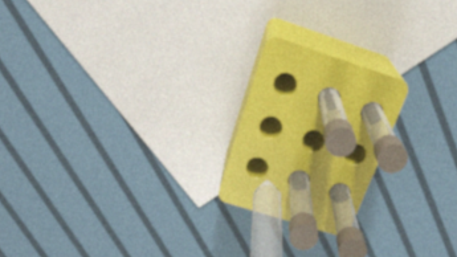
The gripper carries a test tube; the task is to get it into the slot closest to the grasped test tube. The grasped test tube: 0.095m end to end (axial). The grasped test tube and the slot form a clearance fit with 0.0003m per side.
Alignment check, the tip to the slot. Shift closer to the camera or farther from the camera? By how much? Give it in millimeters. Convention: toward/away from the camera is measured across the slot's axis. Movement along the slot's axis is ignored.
2.9 mm farther
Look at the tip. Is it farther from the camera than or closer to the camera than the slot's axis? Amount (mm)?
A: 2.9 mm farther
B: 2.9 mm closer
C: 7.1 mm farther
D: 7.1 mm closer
B
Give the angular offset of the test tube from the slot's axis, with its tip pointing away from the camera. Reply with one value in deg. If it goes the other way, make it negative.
-10
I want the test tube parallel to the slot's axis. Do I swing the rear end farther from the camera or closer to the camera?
Closer
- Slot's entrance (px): (270, 127)
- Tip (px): (267, 183)
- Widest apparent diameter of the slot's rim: 22 px
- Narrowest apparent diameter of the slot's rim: 21 px
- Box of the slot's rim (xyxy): [259, 116, 282, 138]
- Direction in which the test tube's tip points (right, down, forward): [-0.02, -0.60, 0.80]
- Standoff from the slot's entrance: 66.0 mm
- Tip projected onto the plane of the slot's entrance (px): (268, 120)
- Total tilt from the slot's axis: 10 degrees
